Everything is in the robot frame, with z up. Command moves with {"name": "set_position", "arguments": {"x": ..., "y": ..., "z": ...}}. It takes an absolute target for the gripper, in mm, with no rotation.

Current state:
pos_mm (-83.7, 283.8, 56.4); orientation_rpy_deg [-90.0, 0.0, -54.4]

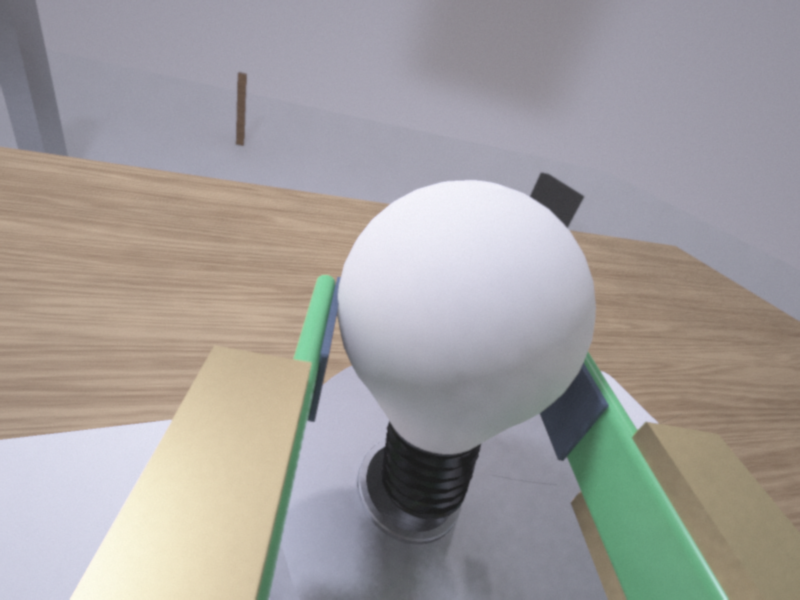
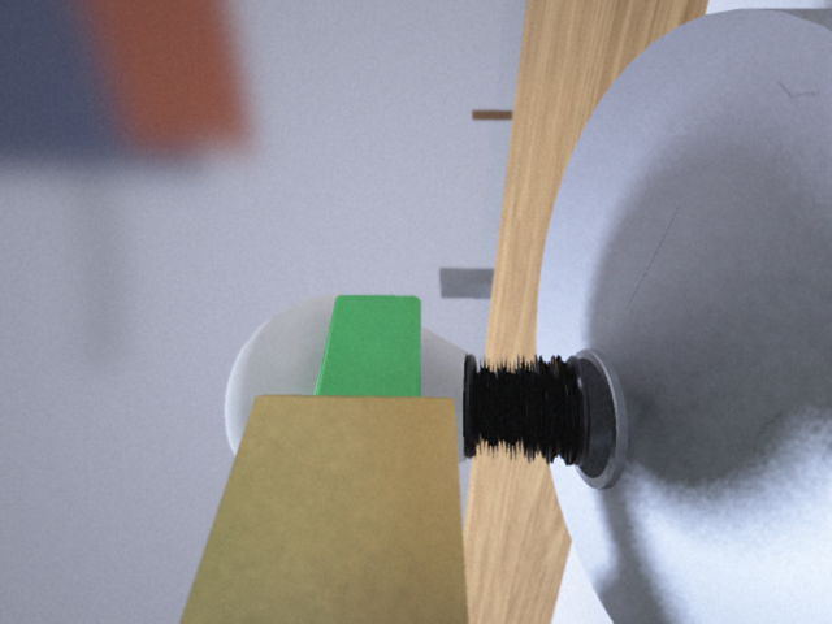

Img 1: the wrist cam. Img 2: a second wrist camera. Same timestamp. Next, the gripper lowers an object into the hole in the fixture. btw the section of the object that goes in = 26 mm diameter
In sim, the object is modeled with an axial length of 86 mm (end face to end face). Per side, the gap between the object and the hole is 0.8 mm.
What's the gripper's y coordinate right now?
283.8 mm
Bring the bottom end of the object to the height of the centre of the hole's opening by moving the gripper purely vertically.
{"name": "set_position", "arguments": {"x": -83.7, "y": 283.8, "z": 54.1}}
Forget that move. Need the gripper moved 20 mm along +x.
{"name": "set_position", "arguments": {"x": -63.7, "y": 283.8, "z": 56.4}}
